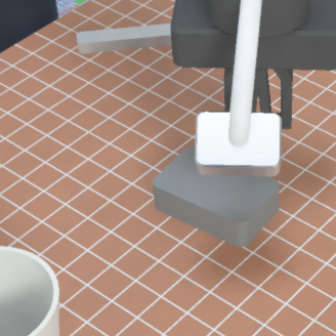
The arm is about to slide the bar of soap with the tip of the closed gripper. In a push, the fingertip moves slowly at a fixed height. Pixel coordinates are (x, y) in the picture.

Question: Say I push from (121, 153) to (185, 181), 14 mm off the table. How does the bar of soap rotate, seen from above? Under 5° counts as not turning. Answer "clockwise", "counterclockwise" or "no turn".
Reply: no turn
